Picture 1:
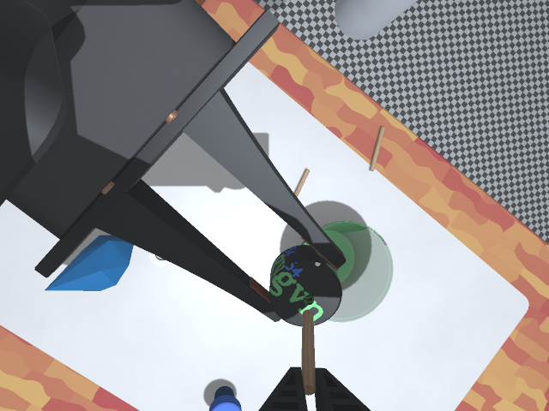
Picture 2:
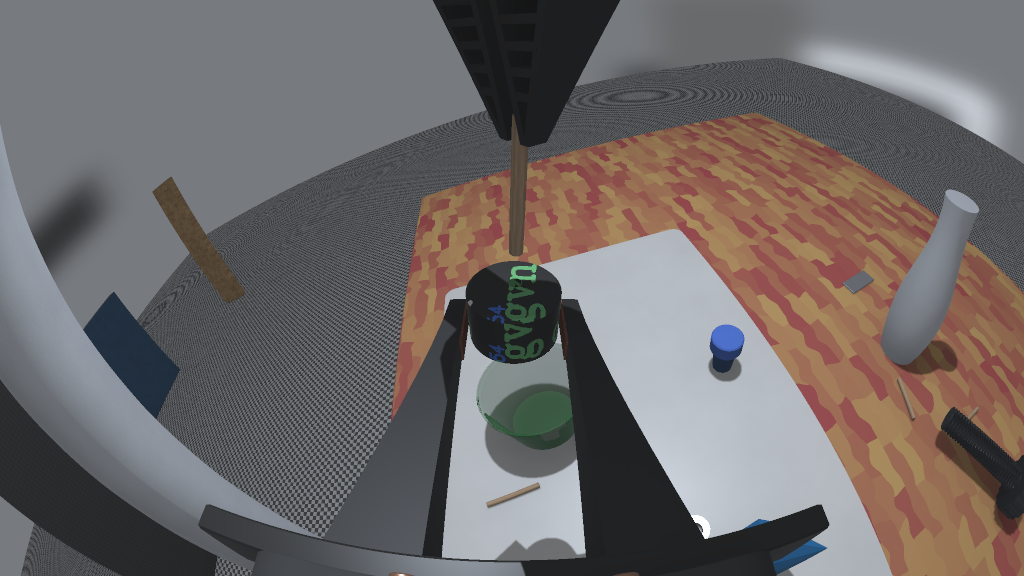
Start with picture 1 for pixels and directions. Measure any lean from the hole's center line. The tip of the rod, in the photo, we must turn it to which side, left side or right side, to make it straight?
left
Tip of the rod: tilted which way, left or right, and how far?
3° to the right
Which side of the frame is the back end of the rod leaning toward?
Left
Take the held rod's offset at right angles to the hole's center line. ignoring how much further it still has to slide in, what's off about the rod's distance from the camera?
it's too close
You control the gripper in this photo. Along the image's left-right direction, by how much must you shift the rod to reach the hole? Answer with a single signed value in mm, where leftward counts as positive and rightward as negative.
-1 mm
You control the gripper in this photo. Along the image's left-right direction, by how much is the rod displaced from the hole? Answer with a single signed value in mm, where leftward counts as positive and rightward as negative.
+1 mm
